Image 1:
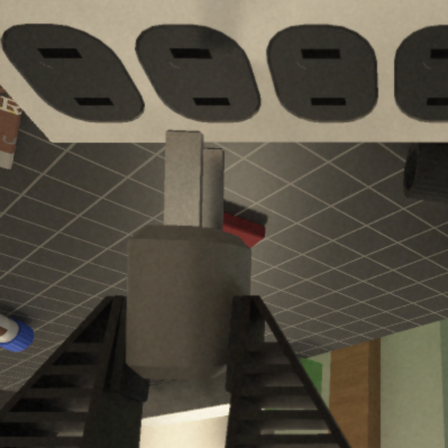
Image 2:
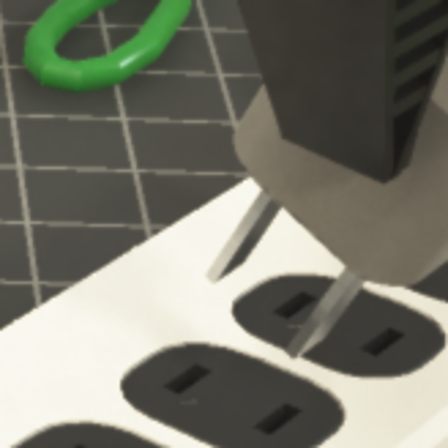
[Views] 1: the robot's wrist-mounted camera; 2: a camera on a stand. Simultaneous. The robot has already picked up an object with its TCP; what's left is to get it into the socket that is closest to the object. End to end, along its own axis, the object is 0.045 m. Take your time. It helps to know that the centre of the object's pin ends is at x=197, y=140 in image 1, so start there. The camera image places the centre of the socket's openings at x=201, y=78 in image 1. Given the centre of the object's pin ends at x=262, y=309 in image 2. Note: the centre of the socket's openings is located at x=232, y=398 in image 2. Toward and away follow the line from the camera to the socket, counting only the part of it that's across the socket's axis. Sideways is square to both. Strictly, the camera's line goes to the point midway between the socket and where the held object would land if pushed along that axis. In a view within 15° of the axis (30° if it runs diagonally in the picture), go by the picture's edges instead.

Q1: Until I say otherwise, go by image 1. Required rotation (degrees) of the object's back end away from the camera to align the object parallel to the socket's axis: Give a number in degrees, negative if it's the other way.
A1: -23
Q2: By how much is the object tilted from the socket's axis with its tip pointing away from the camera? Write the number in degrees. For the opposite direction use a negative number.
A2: -23
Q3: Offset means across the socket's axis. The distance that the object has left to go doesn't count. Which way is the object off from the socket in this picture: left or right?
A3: right
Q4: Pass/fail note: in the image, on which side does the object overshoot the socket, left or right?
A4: Right
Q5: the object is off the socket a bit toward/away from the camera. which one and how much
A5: away, 1.9 mm
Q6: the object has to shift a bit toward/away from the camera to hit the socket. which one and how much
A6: toward, 1.9 mm
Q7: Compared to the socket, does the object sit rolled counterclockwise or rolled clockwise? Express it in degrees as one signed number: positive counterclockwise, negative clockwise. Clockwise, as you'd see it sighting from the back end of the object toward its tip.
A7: 0
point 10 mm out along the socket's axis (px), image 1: x=195, y=120
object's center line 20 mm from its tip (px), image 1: x=195, y=244
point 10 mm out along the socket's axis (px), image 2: x=244, y=325
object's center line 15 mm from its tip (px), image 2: x=324, y=221
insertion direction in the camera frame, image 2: [-0.05, 0.78, 0.62]
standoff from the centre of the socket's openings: 13.0 mm
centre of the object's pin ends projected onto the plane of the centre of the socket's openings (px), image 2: x=246, y=405
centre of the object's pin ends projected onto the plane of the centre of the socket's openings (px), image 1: x=204, y=86
